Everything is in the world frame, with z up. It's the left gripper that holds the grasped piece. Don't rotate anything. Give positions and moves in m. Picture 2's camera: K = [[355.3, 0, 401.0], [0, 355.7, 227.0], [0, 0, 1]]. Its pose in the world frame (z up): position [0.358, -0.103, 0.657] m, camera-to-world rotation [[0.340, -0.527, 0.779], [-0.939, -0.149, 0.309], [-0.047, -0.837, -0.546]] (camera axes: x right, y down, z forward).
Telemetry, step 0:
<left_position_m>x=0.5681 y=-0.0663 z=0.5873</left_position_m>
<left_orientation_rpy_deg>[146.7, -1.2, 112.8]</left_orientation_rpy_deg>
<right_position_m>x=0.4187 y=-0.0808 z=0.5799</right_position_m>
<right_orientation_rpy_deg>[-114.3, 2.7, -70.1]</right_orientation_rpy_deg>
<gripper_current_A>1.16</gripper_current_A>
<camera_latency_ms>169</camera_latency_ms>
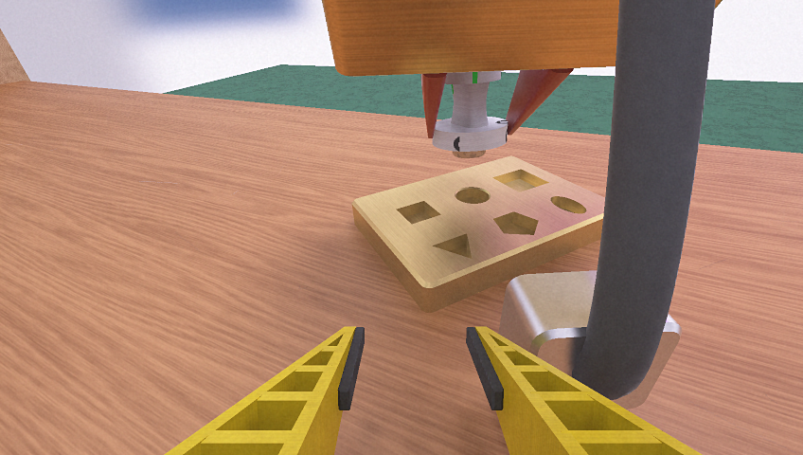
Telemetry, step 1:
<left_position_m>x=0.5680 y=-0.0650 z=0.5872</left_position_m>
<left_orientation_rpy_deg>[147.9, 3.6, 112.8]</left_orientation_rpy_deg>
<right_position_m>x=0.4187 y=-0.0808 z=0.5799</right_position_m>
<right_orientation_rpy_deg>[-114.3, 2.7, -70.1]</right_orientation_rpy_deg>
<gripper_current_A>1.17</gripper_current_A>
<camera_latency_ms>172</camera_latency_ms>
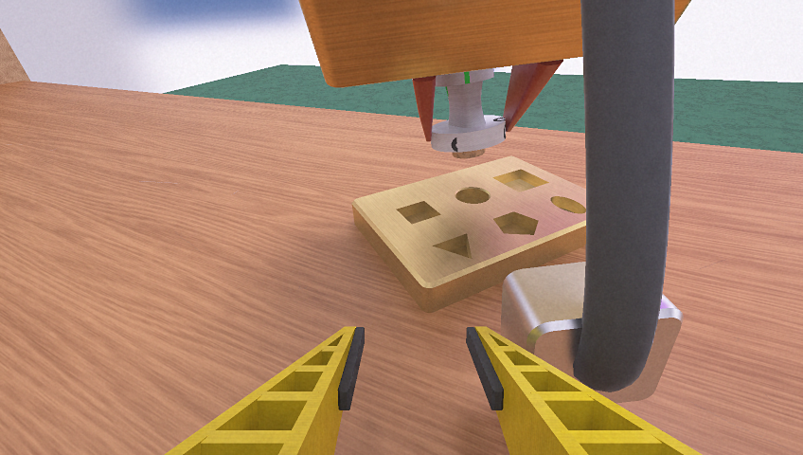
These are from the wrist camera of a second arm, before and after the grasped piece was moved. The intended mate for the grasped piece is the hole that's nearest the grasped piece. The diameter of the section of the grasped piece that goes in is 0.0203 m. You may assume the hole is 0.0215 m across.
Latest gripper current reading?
1.17 A
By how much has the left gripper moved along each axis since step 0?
x=-0.0001 y=0.0013 z=-0.0001
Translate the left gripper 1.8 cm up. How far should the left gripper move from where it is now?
x=0.0000 y=0.0000 z=0.0180
